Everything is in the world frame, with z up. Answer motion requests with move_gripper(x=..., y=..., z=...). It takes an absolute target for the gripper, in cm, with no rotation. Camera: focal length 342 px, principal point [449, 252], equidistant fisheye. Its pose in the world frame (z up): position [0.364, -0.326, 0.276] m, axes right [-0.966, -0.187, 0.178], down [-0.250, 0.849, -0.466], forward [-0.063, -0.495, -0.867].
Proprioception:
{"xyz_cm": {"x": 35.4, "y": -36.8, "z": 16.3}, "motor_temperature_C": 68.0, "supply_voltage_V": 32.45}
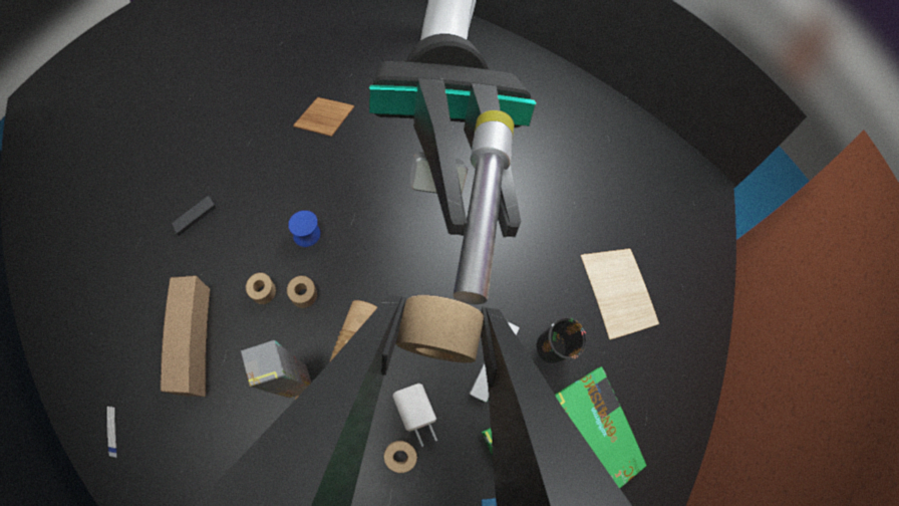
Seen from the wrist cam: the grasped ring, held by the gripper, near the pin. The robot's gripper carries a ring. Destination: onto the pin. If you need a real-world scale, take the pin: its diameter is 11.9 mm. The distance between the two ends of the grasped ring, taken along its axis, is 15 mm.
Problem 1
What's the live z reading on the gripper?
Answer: 16.3 cm
